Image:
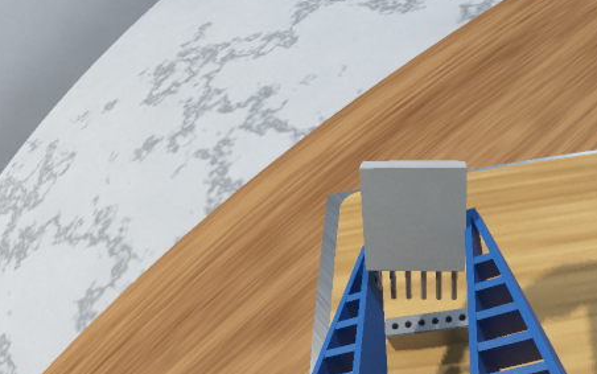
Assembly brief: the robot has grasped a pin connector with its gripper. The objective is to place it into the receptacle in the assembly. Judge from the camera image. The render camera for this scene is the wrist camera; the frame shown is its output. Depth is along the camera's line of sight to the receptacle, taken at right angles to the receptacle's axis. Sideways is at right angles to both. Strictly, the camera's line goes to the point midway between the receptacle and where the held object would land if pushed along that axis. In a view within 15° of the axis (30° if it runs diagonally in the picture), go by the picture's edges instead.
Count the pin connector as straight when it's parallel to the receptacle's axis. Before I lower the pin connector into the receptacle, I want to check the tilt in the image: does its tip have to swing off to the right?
Yes
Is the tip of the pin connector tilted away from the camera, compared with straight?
No
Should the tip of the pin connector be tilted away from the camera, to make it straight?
Yes
